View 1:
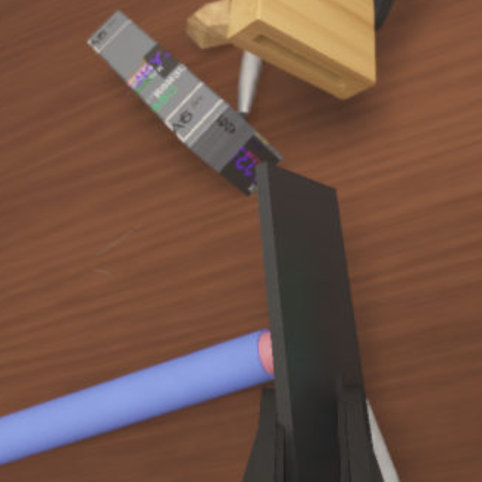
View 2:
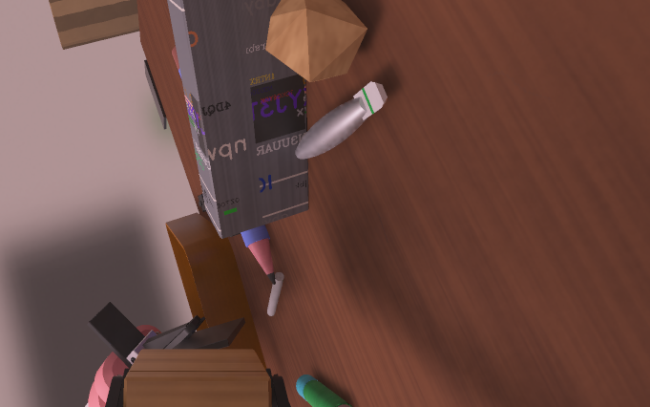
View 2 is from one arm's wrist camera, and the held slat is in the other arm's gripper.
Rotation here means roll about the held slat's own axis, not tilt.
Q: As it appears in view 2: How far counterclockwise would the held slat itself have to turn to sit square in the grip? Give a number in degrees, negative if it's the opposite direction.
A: 30
